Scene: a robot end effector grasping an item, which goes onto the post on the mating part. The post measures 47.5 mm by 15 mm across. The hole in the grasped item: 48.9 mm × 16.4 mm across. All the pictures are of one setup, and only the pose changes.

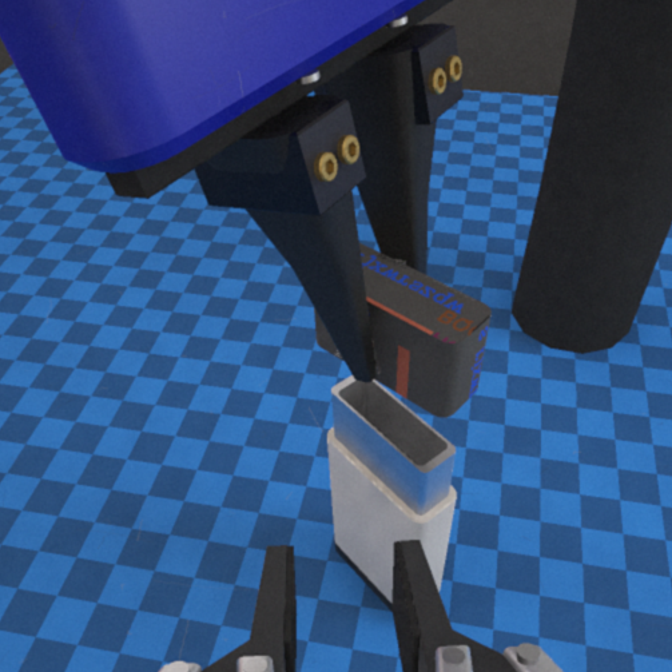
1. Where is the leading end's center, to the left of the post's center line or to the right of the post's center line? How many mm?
0.3 mm right
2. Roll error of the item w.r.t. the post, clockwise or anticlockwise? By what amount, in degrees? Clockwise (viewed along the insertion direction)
9° anticlockwise
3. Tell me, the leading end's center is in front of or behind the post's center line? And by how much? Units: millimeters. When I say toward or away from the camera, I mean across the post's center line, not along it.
0.3 mm behind
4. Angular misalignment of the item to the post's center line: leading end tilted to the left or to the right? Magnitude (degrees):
0°
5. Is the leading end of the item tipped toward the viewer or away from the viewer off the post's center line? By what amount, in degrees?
1° toward
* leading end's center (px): (394, 363)
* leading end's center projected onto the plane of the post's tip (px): (392, 417)

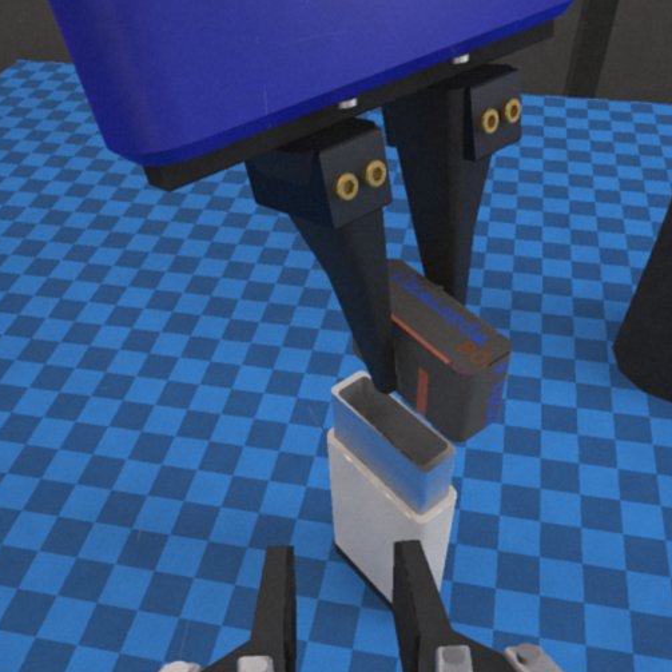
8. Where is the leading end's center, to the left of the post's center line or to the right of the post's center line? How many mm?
9.1 mm right
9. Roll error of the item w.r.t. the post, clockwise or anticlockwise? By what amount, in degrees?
3° clockwise
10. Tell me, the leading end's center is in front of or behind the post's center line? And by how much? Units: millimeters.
0.9 mm behind
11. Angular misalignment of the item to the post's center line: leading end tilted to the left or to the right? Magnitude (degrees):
0°
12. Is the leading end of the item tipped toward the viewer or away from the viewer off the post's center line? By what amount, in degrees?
1° away
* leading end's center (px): (422, 380)
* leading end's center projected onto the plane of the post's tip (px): (418, 418)

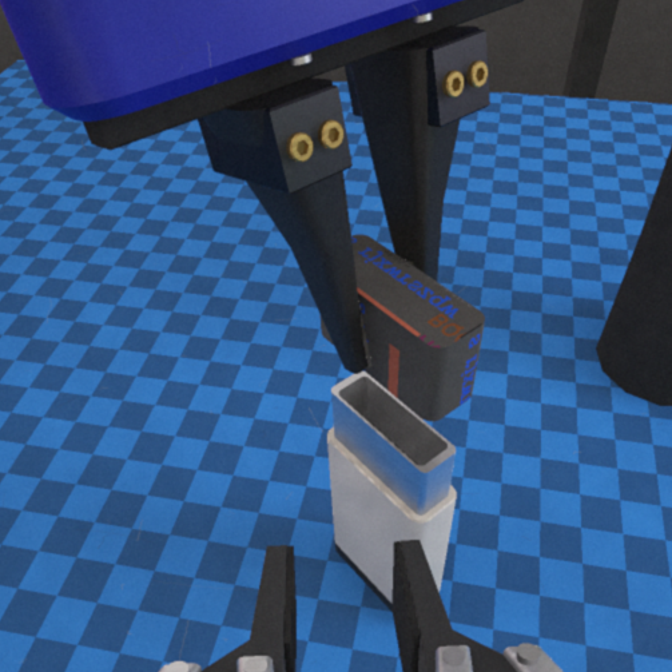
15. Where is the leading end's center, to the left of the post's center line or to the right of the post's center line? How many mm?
0.0 mm
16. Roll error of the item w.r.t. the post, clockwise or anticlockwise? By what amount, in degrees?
0°
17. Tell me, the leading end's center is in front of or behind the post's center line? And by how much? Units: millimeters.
0.0 mm
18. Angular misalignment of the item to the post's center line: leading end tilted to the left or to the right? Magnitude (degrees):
0°
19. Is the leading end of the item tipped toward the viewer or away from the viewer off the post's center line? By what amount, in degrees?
0°
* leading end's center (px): (393, 361)
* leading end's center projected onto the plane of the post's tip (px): (391, 418)

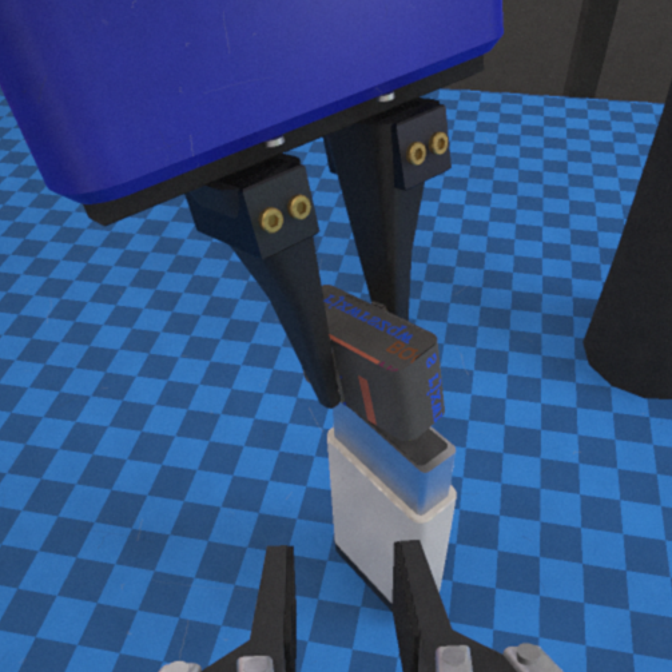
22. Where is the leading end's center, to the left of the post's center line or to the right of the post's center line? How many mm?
6.6 mm left
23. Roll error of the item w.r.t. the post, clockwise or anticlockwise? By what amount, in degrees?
4° anticlockwise
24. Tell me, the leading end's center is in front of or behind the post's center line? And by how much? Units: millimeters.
4.0 mm behind
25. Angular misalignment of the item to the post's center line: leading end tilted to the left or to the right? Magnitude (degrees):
9° right
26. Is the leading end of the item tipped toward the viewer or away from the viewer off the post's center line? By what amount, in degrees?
5° toward
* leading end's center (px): (371, 393)
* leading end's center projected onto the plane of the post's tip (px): (371, 408)
